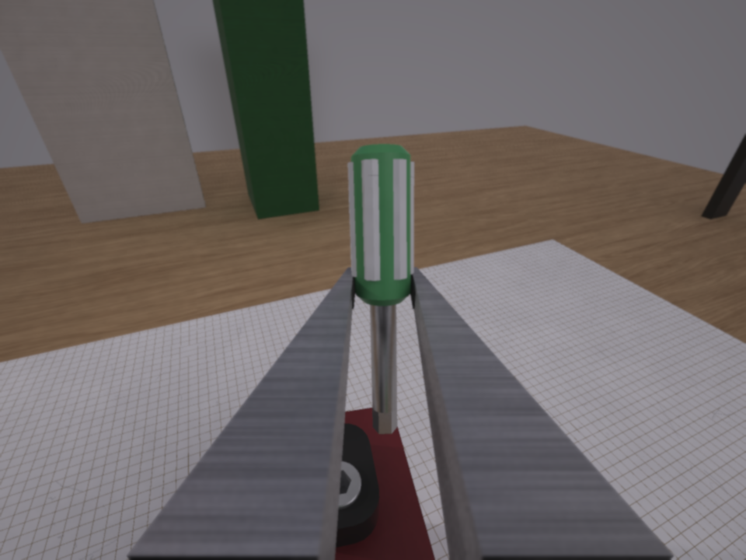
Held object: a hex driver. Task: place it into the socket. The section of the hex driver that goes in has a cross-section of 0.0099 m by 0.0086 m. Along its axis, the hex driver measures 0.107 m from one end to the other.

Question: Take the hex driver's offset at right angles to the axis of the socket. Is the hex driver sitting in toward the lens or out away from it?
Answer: out
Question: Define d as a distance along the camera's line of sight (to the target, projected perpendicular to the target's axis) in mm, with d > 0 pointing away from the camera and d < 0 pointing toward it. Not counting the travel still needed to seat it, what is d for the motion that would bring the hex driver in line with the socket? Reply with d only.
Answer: -14
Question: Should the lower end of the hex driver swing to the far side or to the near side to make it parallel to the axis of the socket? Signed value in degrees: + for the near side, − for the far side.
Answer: -21
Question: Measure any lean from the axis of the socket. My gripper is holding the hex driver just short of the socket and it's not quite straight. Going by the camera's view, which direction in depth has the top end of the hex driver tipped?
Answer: Away from the camera
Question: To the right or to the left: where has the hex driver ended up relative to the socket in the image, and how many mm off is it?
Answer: To the right, 19 mm
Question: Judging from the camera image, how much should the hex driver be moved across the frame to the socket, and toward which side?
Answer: 19 mm toward the left
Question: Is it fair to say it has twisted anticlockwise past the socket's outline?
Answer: No
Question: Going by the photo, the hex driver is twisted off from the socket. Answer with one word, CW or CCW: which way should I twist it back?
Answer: CCW
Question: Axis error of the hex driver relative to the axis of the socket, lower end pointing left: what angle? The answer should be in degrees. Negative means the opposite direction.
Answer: -1
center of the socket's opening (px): [338, 482]
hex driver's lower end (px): [385, 428]
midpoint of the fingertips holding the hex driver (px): [382, 273]
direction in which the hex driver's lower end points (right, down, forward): [0.02, 0.98, 0.21]
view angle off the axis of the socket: 28°
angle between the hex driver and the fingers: 108°
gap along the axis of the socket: 13 mm
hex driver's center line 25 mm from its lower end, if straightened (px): [386, 386]
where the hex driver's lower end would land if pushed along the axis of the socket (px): [384, 447]
